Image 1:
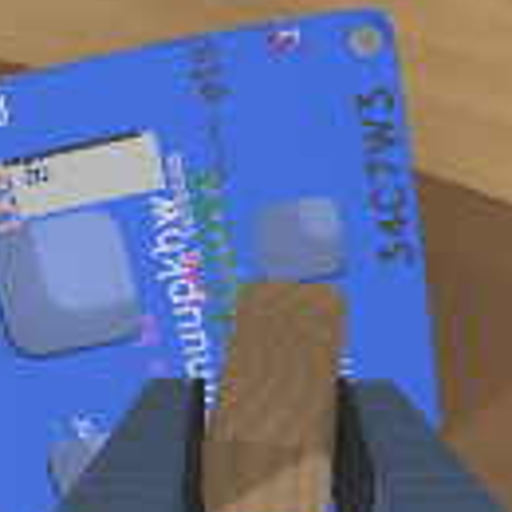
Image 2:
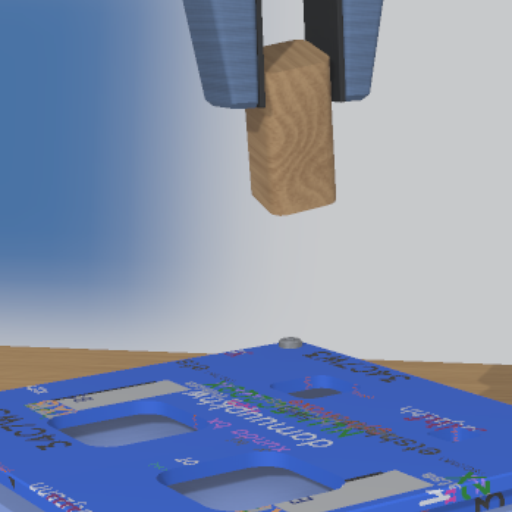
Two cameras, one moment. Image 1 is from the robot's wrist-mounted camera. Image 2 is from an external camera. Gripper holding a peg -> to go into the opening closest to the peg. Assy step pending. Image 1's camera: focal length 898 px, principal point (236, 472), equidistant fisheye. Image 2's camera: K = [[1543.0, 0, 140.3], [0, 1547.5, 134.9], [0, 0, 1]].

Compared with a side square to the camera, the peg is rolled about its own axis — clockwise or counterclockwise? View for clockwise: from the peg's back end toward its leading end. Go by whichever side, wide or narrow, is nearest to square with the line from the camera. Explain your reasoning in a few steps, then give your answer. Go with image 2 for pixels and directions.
Across its leading end, its midline runs from (260, 204) to (325, 188)
Square to the camera, that would run from (258, 198) to (329, 193)
So it's rolled about 23° counterclockwise
=> counterclockwise
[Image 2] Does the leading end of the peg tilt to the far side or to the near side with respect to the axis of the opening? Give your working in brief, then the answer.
If it were straight, the peg would be seen about 83° from end-on
It's seen about 64° from end-on
Its back end leans 83 - 64 = 19° to the near side, so its leading end points to the far side
=> far side
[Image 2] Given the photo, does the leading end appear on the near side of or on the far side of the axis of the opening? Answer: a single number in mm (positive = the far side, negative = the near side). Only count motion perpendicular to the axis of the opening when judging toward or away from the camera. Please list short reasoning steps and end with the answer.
Image 2: leading end at (293, 196), opening at (314, 386)
Image 1: leading end at (292, 325), opening at (300, 242)
Let g be the gap along the axis, d the offset away from image 2's camera, and s the offset to the right in image 2
s ≈ -3.2 mm
In image 2 it looks 42.1 mm out along the axis: 0.97 g + 0.25 d = 42.1
In image 1 it looks 11.8 mm out along the axis: 0.27 g - 0.75 d + 0.6 s = 11.8
Solving: g = 44.0 mm, d = -2.4 mm
=> -2.4
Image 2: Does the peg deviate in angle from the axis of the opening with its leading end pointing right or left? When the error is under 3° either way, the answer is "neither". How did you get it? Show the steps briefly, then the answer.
Leading end at (293, 196)
30 mm back along its center line: (285, 71)
If it were straight, that would be at (288, 61)
The difference has a component of 2.8 px left
At about 4.58 px/mm, that's 2.8 / 4.58 = 0.6 mm
Its back end leans asin(0.6 / 30) = 1° that way, so its leading end points right
=> neither
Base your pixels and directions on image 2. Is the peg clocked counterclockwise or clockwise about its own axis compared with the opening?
clockwise
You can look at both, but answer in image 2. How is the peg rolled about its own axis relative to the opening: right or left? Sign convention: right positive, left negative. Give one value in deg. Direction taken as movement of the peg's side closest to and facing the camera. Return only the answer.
-11
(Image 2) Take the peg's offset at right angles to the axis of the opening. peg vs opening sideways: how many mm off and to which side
3.2 mm, left
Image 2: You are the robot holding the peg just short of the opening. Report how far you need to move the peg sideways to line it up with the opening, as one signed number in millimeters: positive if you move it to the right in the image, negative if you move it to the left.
+3.2 mm
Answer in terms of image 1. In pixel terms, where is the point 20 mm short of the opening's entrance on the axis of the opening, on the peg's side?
(307, 271)
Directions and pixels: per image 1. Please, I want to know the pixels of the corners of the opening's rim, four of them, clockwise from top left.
(249, 208), (336, 194), (348, 276), (264, 290)
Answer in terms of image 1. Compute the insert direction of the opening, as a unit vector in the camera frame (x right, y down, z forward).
[0.00, -0.49, 0.87]
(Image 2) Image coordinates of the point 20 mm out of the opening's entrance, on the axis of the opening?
(311, 299)
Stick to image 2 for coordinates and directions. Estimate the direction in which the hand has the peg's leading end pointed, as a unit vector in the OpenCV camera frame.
[0.10, 0.91, 0.40]
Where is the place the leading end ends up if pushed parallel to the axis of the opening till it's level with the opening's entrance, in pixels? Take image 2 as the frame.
(300, 389)
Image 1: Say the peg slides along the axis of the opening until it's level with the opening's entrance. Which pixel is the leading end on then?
(279, 247)
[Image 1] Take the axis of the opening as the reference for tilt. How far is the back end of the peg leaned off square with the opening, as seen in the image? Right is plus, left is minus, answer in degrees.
-12°
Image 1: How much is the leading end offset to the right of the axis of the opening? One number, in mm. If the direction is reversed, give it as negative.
-4.2
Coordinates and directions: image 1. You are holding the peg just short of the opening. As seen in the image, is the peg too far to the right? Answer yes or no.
No
